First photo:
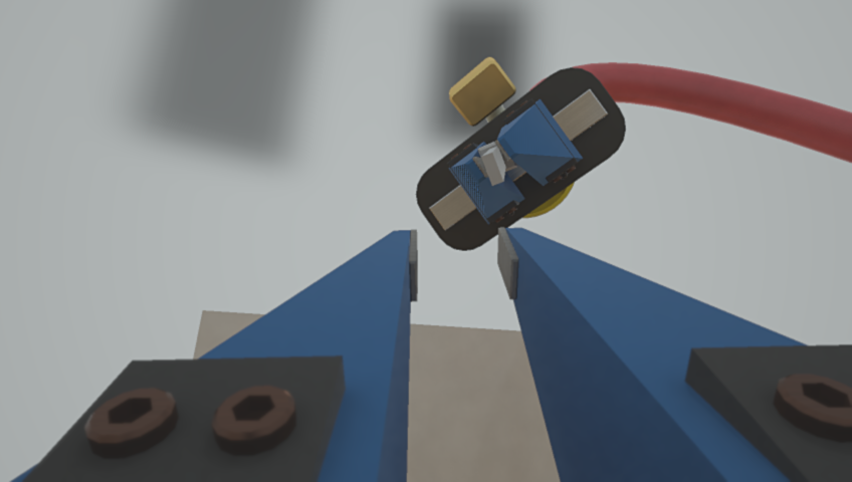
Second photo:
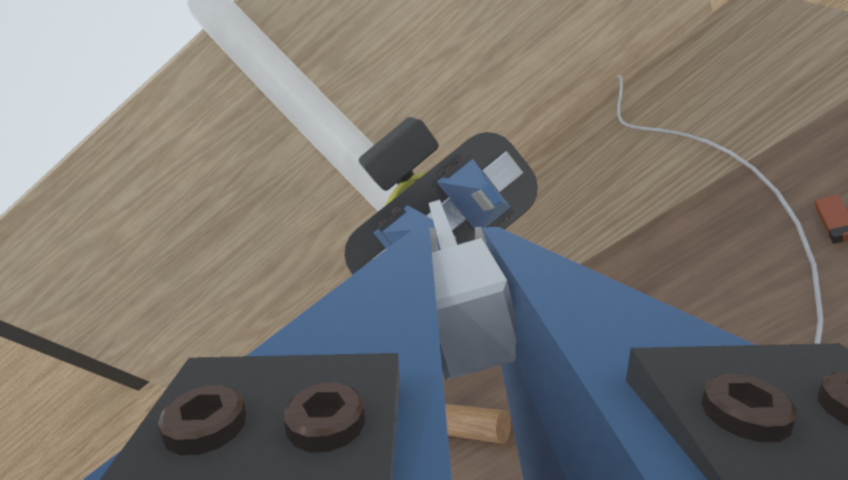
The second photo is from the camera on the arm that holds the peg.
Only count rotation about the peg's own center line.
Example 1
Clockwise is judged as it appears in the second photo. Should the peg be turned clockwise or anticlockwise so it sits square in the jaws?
Clockwise
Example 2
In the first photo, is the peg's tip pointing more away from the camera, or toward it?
Toward
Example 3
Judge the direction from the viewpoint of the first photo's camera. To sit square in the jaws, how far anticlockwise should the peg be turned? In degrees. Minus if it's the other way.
15
